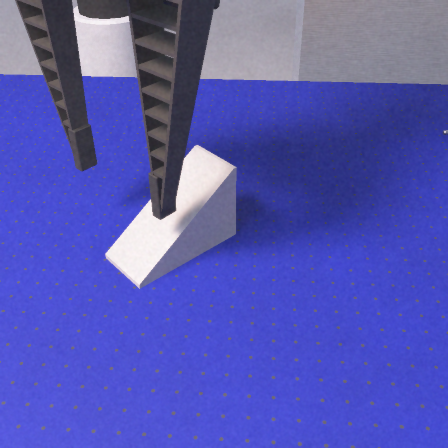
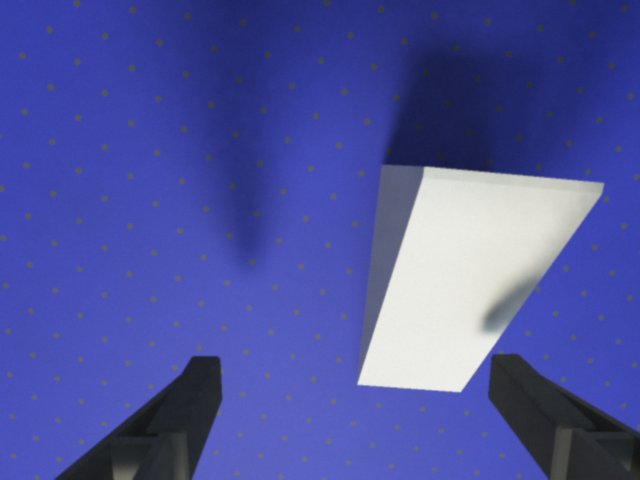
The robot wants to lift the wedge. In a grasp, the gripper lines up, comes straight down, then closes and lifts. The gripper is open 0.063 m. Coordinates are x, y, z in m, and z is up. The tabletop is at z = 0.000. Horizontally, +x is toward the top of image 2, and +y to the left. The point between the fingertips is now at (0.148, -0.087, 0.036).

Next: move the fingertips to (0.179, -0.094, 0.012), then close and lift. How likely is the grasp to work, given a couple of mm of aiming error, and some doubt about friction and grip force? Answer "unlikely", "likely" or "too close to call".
unlikely

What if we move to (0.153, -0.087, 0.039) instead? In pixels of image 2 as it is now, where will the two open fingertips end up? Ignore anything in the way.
(217, 363) and (496, 361)

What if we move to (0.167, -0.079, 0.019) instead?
(202, 277) and (437, 276)
